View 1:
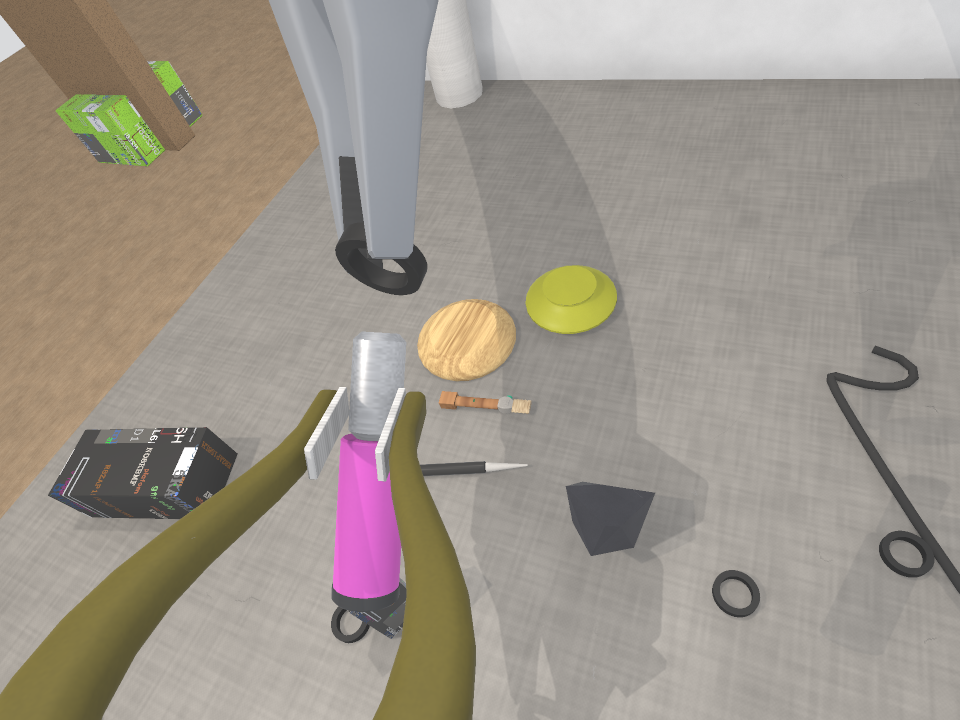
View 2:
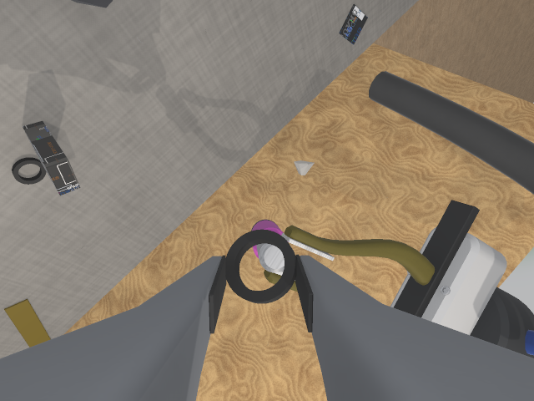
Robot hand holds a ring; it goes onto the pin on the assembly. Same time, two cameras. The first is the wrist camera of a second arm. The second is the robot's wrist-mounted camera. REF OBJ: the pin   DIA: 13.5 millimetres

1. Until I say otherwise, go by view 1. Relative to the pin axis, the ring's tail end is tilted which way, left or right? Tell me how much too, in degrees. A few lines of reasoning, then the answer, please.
Leading end at [377, 269]
10 mm back along its center line: [391, 240]
If it were straight, that would be at [379, 231]
The difference has a component of 12.5 px right
At about 3.78 px/mm, that's 12.5 / 3.78 = 3.3 mm
Its tail end leans asin(3.3 / 10) = 19° that way, so its leading end points left
So: right, 19°
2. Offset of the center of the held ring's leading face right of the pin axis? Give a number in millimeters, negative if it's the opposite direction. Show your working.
Leading end at [377, 269], pin at [380, 332]
Gap along the axis ≈ 16.8 mm
Pushed straight on, it lands at [374, 332]
Its miss has a component of 6.4 px left
Scale that way ≈ 3.88 px/mm
Offset = 6.4 / 3.88 = 1.6 mm
So: -1.6
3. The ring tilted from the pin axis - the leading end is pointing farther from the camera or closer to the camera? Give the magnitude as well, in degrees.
closer, 23°
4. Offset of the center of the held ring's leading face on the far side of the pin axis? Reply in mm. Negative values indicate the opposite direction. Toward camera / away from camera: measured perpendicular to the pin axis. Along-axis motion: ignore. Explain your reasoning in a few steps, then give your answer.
View 1: leading end at [377, 269], pin at [380, 332]
View 2: leading end at [262, 267], pin at [276, 257]
Let g be the gap along the axis, d the offset away from view 1's camera, and s the offset to the right in view 1
s ≈ -1.6 mm
In view 1 it looks 16.8 mm out along the axis: 1.0 g = 16.8
In view 2 it looks -5.6 mm across the axis (right is positive): -0.79 d + 0.62 s = -5.6
Solving: g = 16.8 mm, d = 5.8 mm
So: 5.8
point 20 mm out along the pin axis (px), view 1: [384, 254]
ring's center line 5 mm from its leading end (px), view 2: [259, 264]
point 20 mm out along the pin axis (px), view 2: [281, 269]
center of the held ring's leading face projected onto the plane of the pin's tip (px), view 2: [260, 257]
